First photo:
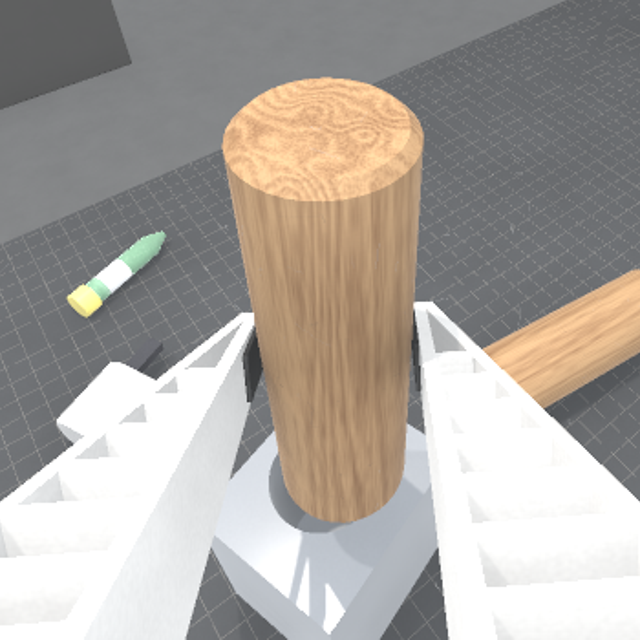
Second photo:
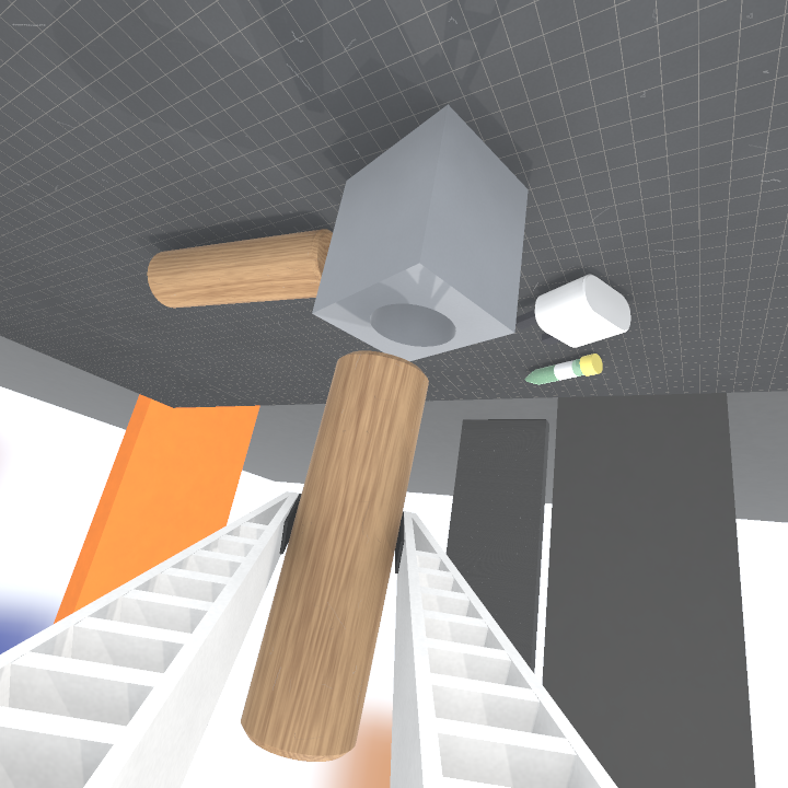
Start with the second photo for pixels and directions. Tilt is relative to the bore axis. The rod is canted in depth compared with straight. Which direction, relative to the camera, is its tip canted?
Toward the camera
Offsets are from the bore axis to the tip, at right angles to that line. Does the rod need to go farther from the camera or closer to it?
Farther from the camera, by 7 mm.
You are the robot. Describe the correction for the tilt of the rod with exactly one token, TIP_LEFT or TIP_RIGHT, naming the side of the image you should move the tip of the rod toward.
TIP_LEFT
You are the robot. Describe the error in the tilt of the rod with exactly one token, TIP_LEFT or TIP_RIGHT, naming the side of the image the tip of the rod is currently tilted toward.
TIP_RIGHT
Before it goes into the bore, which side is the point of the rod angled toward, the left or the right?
It's angled toward the right.
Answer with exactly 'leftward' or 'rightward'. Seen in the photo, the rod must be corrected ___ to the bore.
rightward
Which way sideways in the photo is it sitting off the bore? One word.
left
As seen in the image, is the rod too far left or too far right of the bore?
Too far left
